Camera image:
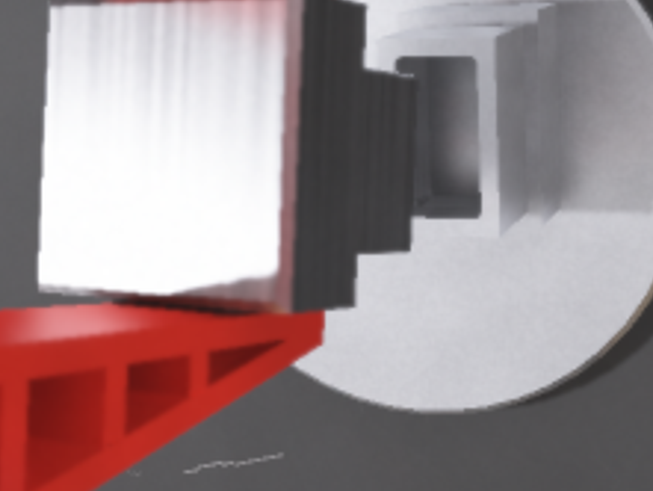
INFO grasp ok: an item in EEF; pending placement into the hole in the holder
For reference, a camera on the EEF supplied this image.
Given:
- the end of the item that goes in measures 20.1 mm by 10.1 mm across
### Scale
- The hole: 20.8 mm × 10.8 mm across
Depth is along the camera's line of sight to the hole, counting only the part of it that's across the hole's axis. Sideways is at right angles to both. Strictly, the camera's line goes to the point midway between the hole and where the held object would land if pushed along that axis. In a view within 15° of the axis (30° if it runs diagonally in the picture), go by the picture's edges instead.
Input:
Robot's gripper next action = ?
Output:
Swing the item's back end 15° toward the bottom of the picture and 2° toward the viewer, pivoting on its leading end. Move the item 0.8 mm toward the bottom of the picture and 1.3 mm toward the viewer. Then push it straight in.
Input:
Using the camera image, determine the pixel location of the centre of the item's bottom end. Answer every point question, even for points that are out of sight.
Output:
(379, 164)
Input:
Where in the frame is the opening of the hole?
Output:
(437, 138)
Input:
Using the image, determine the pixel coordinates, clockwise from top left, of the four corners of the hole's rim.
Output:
(393, 56), (476, 55), (481, 219), (399, 217)
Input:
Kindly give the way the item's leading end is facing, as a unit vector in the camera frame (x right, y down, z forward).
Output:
[0.53, 0.03, 0.85]
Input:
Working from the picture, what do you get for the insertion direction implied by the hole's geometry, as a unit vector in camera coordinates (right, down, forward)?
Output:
[0.39, -0.18, 0.90]
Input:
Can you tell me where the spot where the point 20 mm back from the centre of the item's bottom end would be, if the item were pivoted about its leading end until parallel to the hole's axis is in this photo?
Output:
(320, 197)
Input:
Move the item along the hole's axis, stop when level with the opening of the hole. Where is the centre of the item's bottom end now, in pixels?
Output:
(425, 138)
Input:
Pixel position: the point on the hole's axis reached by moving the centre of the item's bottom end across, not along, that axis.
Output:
(392, 164)
